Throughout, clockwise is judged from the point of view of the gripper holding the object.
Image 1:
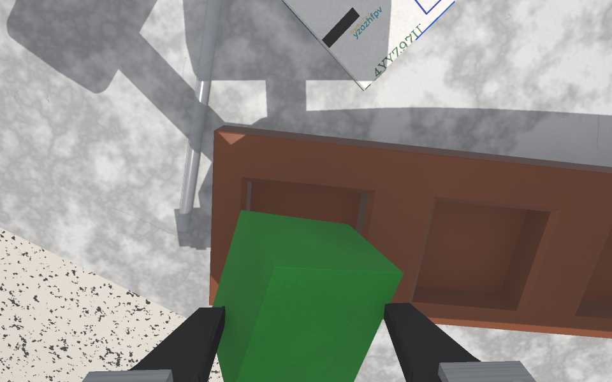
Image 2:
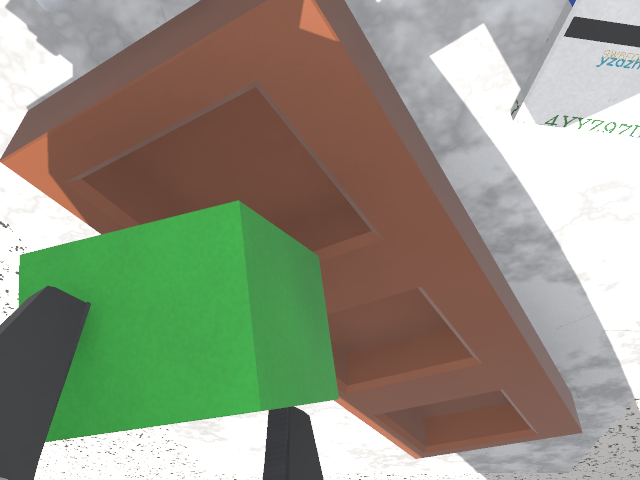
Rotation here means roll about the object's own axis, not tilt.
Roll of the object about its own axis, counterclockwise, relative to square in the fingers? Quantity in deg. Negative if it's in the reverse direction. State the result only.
-21
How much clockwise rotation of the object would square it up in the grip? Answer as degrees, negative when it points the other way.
-21
